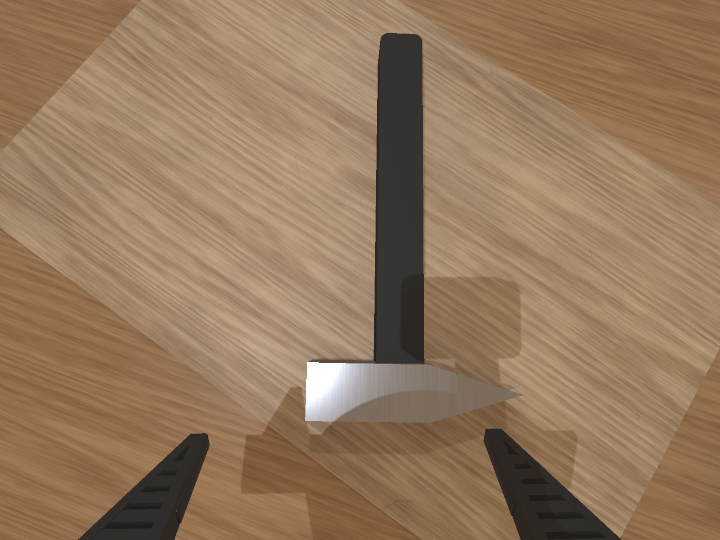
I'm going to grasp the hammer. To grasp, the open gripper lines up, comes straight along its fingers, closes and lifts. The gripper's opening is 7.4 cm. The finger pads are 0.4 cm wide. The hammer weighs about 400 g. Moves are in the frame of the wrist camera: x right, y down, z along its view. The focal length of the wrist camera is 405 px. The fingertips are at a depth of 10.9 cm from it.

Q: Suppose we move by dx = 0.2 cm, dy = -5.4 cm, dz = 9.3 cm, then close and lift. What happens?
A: It swings in the fingers, since they grip too far from its center of mass.

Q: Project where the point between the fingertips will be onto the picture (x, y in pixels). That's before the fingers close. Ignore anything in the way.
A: (357, 251)

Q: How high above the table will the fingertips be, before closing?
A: 1.1 cm
